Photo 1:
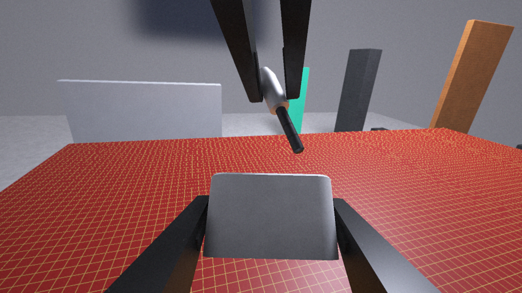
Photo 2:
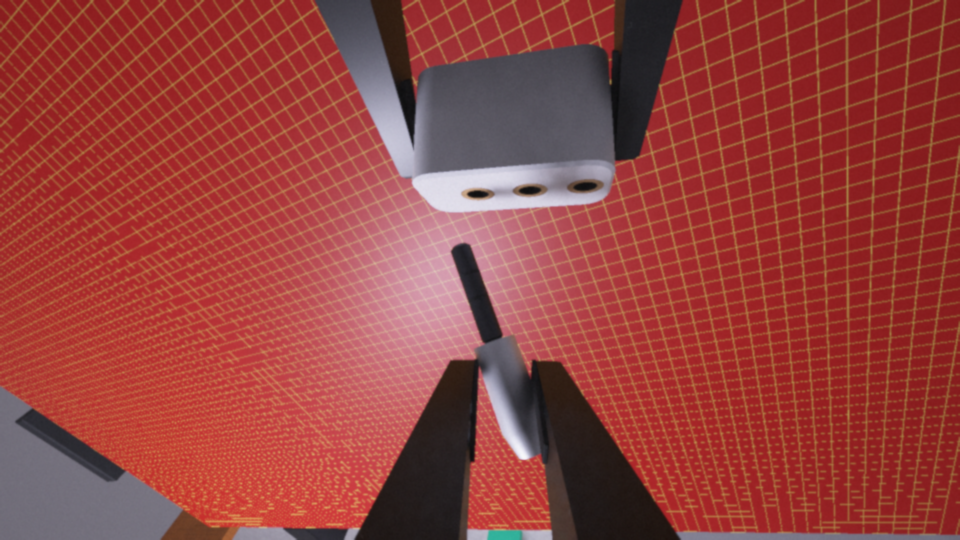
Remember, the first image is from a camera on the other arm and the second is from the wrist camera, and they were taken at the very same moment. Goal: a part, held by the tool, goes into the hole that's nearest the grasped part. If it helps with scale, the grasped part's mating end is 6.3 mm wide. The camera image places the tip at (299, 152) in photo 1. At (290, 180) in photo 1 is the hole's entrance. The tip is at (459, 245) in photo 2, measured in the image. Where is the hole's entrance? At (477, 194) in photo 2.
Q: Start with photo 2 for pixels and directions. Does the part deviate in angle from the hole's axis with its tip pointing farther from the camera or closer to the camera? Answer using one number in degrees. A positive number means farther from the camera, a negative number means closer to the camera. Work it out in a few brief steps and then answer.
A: If it were straight, the part would be seen about 75° from end-on
It's seen about 73° from end-on
Its tail end leans 75 - 73 = 2° closer to the camera, so its tip points farther from the camera
Answer: 2
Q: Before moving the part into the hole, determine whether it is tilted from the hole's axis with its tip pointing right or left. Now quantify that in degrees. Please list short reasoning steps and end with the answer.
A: Tip at (459, 245)
50 mm back along its center line: (519, 412)
If it were straight, that would be at (455, 422)
The difference has a component of 63.0 px right
At about 3.66 px/mm, that's 63.0 / 3.66 = 17.2 mm
Its tail end leans asin(17.2 / 50) = 20° that way, so its tip points left
Answer: Left, 20 degrees
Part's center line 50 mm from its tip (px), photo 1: (268, 83)
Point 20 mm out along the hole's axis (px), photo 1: (289, 145)
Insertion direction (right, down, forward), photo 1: [-0.02, 0.92, -0.38]
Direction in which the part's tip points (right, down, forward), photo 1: [0.33, 0.86, -0.40]
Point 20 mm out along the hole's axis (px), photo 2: (476, 258)
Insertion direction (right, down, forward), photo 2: [0.01, -0.98, 0.20]
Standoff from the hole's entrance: 16.0 mm
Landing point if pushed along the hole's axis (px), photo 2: (460, 195)
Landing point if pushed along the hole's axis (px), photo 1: (301, 181)
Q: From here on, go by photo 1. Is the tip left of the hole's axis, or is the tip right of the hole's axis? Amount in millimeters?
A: Right, 5.3 mm
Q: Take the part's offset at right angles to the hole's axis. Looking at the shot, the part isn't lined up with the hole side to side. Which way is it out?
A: Right
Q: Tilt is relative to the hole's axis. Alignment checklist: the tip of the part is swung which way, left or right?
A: right
